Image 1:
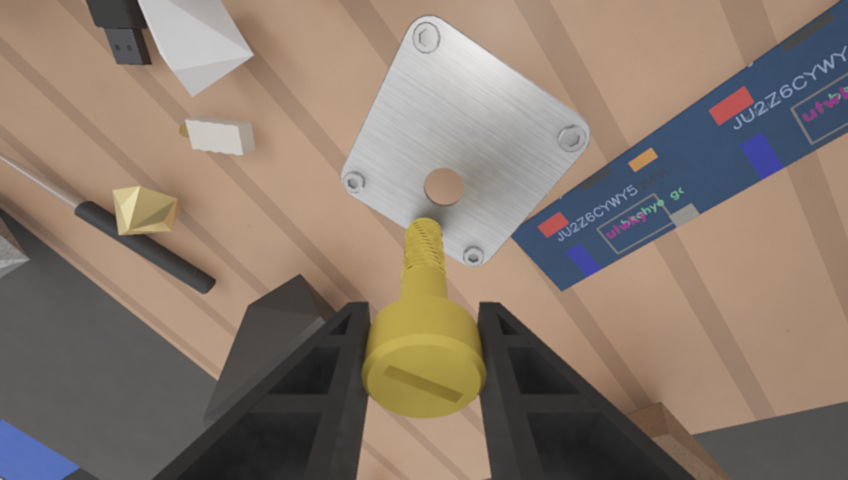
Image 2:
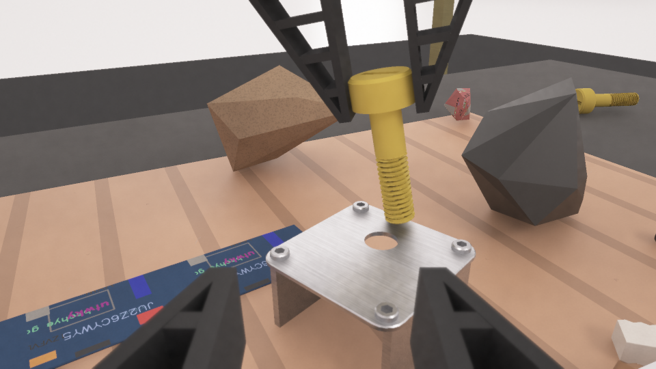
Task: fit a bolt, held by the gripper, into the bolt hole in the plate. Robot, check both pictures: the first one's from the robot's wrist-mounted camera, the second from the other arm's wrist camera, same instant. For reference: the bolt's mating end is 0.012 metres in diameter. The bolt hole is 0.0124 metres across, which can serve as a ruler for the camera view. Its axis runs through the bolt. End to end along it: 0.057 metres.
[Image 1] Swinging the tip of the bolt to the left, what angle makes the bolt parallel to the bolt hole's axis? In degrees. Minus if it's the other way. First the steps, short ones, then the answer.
Tip at (423, 233)
50 mm back along its center line: (423, 355)
If it were straight, that would be at (378, 349)
The difference has a component of 44.8 px to the right
At about 5.07 px/mm, that's 44.8 / 5.07 = 8.8 mm
Its tail end leans asin(8.8 / 50) = 10° that way, so its tip points to the left
So: -10
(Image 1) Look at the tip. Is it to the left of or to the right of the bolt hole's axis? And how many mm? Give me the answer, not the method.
left, 0.6 mm
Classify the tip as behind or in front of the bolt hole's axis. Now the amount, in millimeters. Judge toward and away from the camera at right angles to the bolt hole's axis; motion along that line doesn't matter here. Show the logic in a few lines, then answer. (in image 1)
Image 1: tip at (423, 233), bolt hole at (443, 187)
Image 2: tip at (399, 217), bolt hole at (381, 240)
Let g be the gap along the axis, d the offset away from image 1's camera, and s the offset to the right in image 1
s ≈ -0.6 mm
In image 1 it looks 15.9 mm out along the axis: 0.36 g + 0.93 d + 0.01 s = 15.9
In image 2 it looks 9.5 mm out along the axis: 0.85 g + 0.49 d + 0.21 s = 9.5
Solving: g = 1.9 mm, d = 16.4 mm
So: behind, 16.4 mm
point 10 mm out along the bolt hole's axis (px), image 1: (439, 200)
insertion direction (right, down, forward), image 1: [0.18, -0.47, 0.86]
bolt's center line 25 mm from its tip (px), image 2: (391, 157)
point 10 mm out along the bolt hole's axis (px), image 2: (382, 216)
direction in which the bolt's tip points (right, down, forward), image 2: [0.18, 0.91, 0.37]
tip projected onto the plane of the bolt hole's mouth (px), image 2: (399, 221)
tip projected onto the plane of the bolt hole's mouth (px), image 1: (424, 230)
